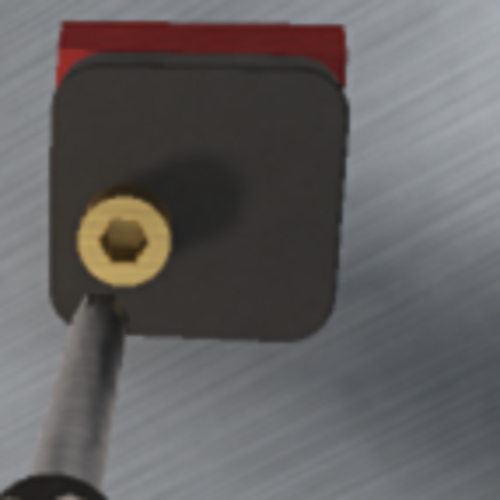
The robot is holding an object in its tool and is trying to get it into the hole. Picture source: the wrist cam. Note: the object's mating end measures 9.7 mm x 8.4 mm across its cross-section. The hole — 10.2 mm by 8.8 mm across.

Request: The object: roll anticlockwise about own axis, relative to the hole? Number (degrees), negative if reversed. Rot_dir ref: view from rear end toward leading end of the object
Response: 0
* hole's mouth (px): (123, 242)
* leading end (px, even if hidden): (101, 315)
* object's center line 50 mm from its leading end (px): (79, 420)
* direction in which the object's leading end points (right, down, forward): [0.14, -0.29, 0.95]
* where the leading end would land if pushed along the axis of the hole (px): (117, 242)
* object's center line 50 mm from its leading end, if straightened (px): (77, 427)
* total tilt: 1°
